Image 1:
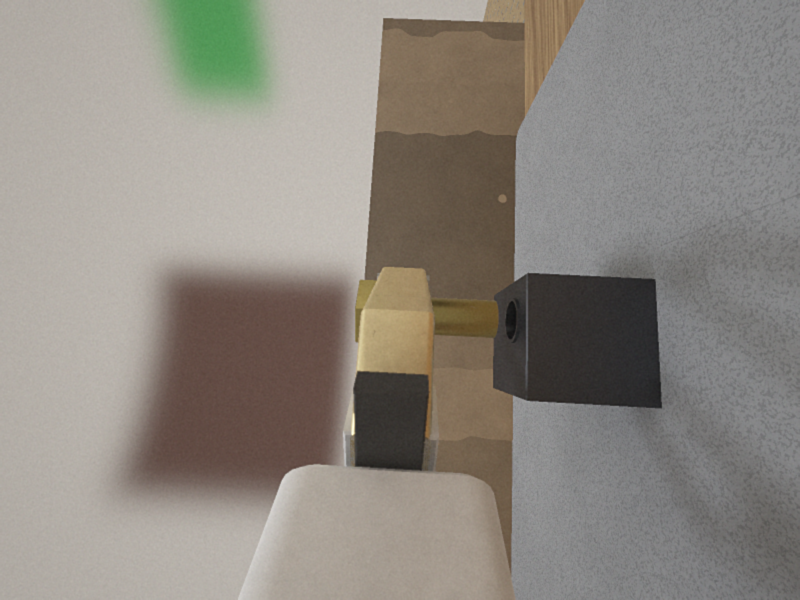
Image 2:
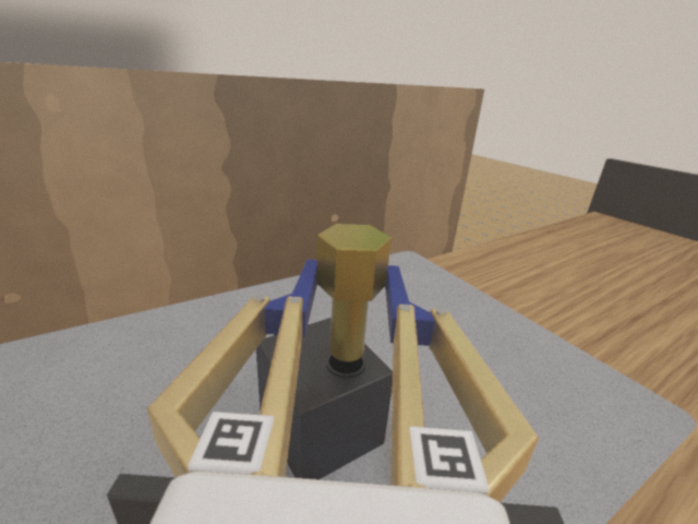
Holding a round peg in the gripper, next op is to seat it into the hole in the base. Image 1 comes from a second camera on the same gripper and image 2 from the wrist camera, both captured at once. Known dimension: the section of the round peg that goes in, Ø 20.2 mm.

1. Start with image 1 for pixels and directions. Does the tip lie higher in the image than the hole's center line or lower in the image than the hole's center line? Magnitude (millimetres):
0.0 mm

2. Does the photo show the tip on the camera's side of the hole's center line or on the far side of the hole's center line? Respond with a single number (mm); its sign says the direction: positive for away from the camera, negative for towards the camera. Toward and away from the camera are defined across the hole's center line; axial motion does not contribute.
0.0

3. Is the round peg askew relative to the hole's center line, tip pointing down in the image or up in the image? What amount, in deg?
0°

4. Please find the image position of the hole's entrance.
(510, 320)

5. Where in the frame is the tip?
(493, 319)

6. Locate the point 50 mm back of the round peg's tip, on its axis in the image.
(400, 314)

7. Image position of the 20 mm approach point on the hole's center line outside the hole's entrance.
(473, 318)

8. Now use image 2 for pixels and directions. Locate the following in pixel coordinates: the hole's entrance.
(346, 361)

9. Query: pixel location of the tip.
(346, 349)

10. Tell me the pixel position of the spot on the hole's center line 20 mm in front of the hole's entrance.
(347, 334)

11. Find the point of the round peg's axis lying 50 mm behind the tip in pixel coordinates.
(352, 274)

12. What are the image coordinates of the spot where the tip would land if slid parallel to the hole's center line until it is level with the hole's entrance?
(346, 361)

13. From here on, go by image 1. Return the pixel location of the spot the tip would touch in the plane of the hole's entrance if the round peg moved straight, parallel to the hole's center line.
(510, 320)
